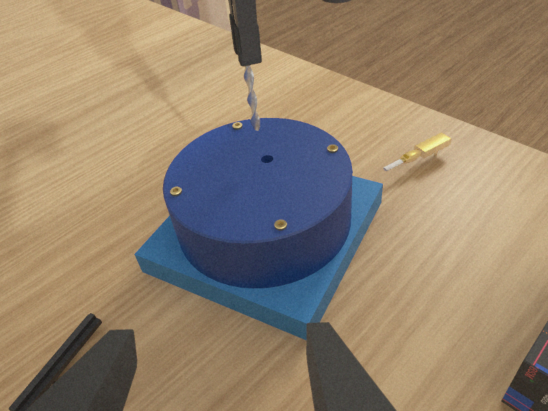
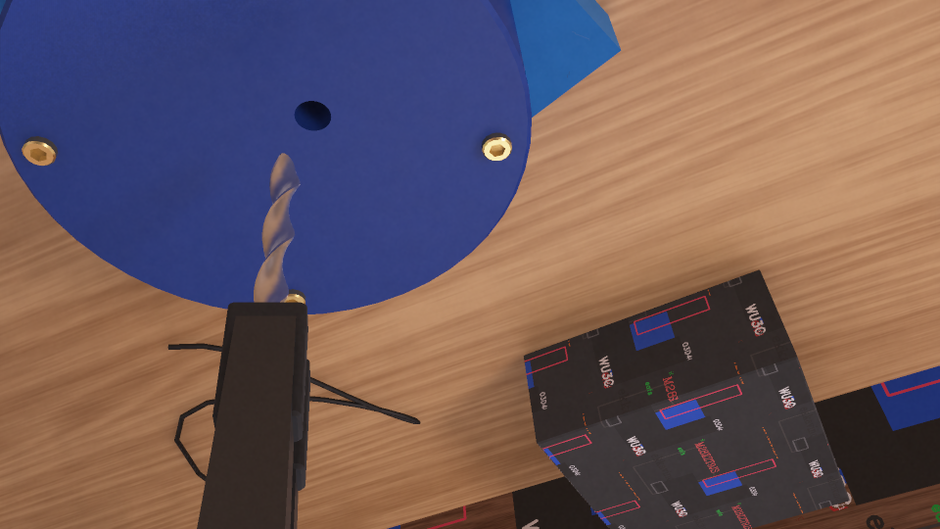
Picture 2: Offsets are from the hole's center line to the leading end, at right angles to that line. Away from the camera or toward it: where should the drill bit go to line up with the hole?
Away from it
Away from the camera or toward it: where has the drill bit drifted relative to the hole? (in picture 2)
Toward it
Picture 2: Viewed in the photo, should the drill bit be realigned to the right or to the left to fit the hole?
Right
